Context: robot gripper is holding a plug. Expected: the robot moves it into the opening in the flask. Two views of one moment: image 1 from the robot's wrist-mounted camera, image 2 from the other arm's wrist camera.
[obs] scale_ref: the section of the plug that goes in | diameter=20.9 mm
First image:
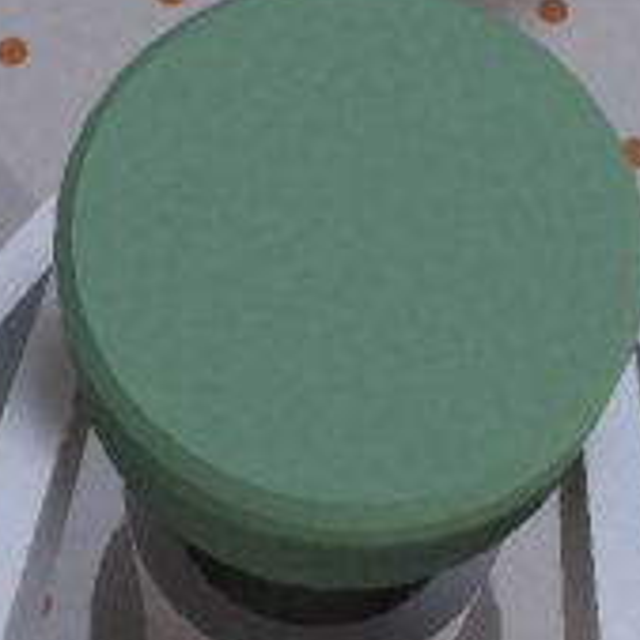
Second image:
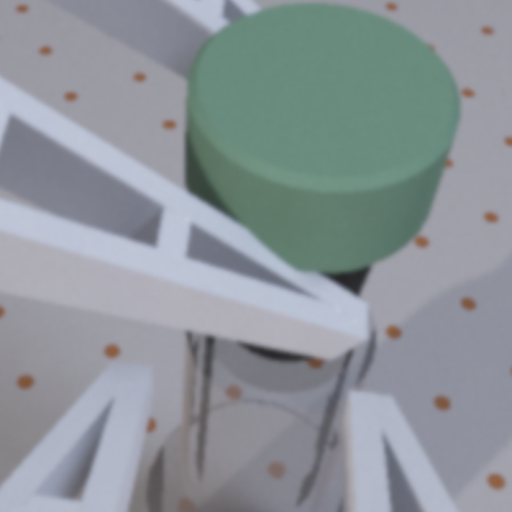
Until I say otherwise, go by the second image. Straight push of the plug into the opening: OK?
Yes. It's lined up and straight, so guide it straight in.
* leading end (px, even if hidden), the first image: x=319, y=454
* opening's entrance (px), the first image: x=316, y=472
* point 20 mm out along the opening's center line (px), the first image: x=328, y=385
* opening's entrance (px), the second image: x=281, y=328
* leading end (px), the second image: x=284, y=309
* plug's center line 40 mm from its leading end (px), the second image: x=323, y=91
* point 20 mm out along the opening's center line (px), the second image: x=297, y=238
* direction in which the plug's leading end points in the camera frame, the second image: [-0.02, 0.61, 0.80]
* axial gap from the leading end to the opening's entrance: 5 mm
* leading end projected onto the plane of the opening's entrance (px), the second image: x=280, y=328
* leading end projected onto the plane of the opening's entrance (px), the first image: x=316, y=472
